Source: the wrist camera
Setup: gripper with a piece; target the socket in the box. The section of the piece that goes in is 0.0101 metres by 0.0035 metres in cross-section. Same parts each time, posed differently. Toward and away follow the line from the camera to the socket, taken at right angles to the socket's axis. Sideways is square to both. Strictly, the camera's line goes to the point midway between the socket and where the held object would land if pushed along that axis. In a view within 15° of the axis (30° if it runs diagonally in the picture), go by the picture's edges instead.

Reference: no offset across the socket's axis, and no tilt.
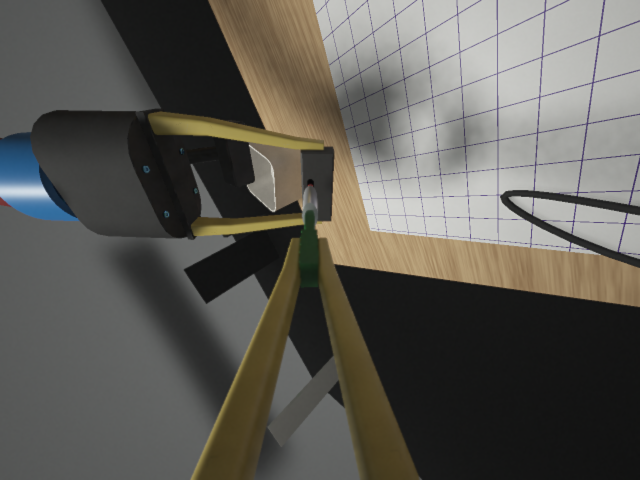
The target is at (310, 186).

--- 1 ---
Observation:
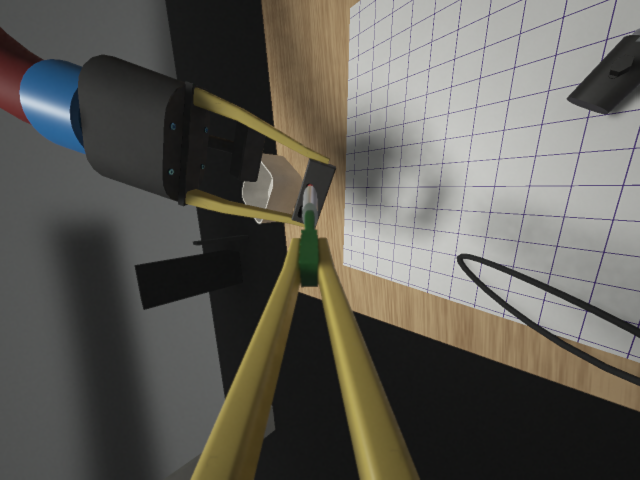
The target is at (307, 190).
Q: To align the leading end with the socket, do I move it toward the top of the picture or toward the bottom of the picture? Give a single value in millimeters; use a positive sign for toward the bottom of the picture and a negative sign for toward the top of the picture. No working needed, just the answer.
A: 6.2
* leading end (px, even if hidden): (310, 190)

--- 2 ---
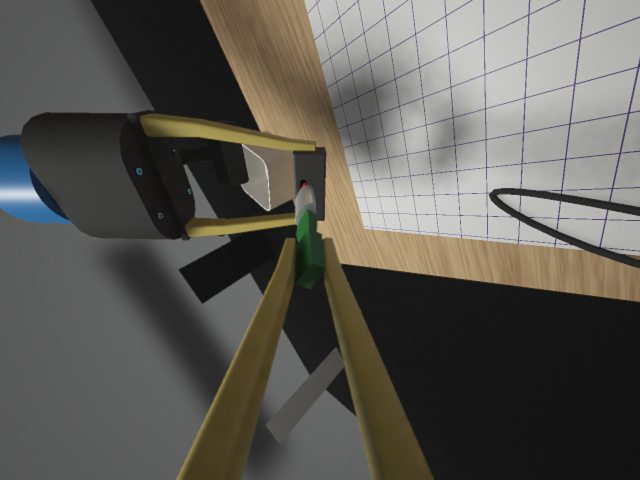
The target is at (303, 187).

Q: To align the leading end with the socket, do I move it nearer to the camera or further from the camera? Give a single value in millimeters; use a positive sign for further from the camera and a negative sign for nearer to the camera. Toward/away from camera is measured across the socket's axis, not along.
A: 3.1
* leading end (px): (303, 188)

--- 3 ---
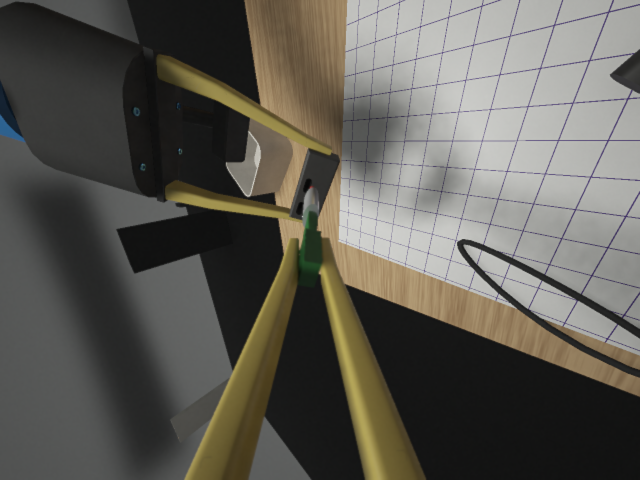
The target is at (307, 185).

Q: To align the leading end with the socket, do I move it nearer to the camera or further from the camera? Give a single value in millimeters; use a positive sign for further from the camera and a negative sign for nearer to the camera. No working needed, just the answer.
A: -0.9
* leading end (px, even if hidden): (311, 192)

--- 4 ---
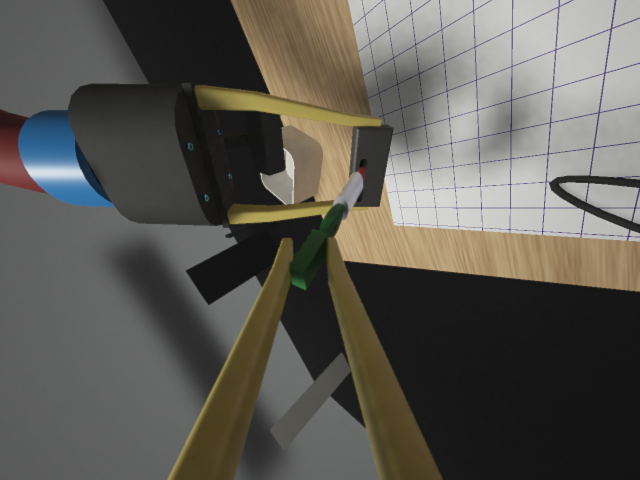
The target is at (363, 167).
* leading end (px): (362, 174)

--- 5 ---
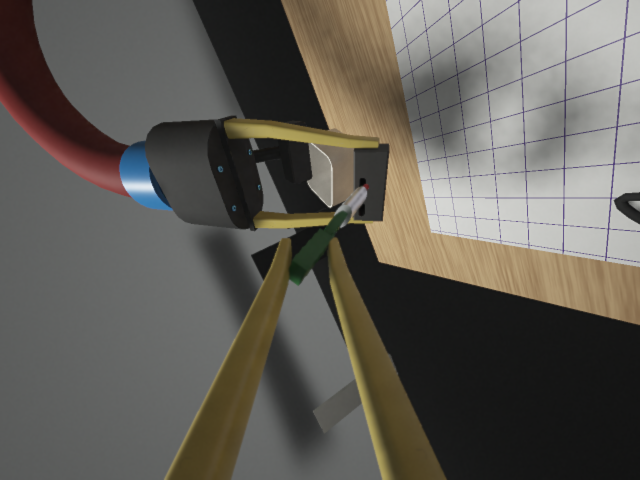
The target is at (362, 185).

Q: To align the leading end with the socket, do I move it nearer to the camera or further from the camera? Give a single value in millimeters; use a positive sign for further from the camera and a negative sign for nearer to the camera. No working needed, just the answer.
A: 2.7
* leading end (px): (364, 190)

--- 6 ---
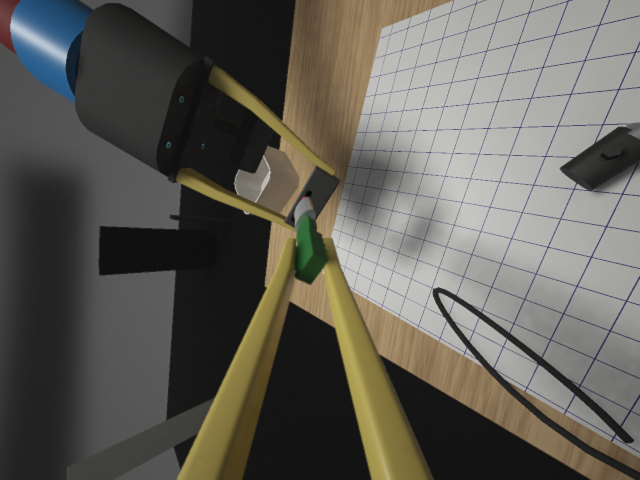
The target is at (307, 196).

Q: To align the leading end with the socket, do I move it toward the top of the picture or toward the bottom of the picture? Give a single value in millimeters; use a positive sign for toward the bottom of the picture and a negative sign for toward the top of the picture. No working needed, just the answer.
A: 1.2
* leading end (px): (302, 202)

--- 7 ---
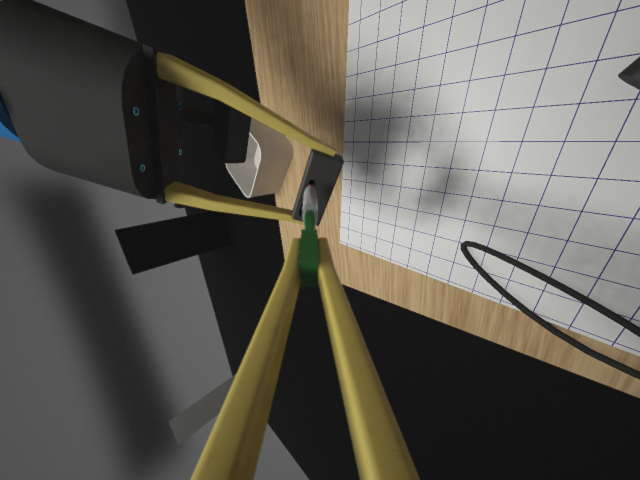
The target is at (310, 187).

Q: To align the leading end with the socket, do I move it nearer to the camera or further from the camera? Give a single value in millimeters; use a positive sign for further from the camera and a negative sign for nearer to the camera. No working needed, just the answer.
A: -0.2
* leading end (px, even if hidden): (310, 190)
